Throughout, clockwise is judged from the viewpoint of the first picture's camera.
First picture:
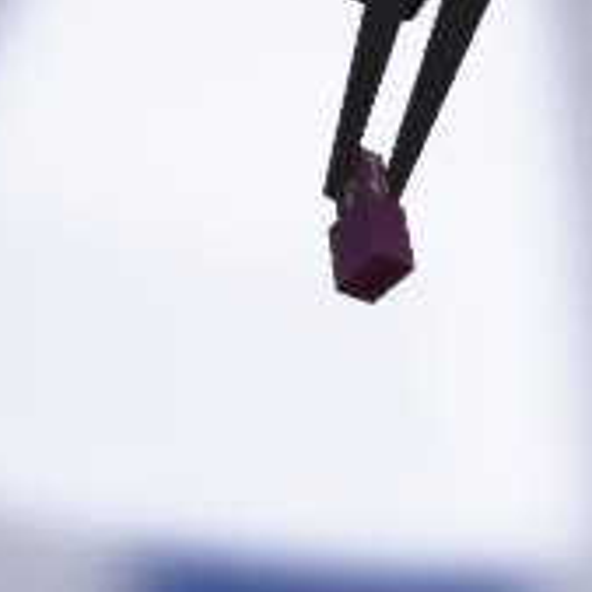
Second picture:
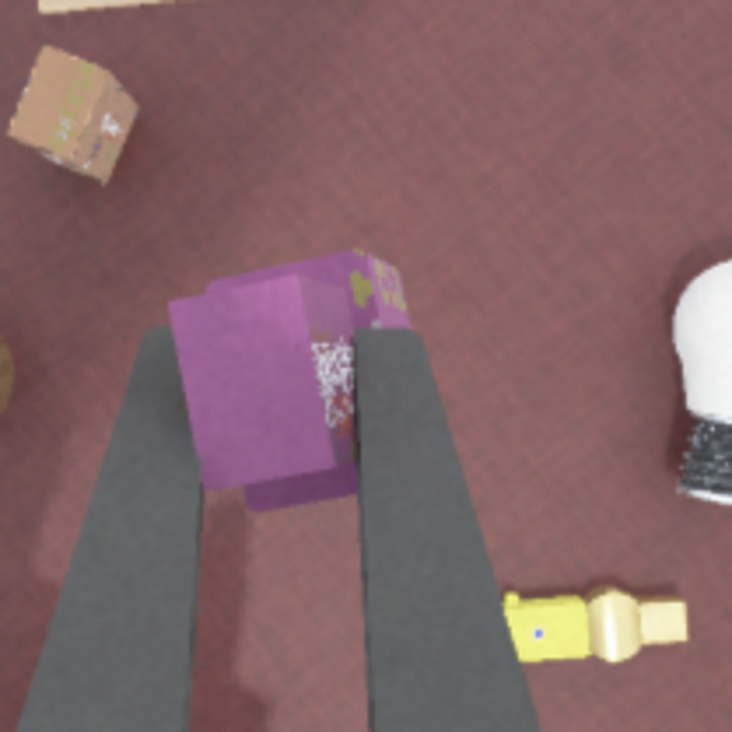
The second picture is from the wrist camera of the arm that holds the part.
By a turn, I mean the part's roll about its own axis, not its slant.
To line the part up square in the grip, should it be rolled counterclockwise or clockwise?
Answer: counterclockwise
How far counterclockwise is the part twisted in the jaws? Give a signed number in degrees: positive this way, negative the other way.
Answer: -12
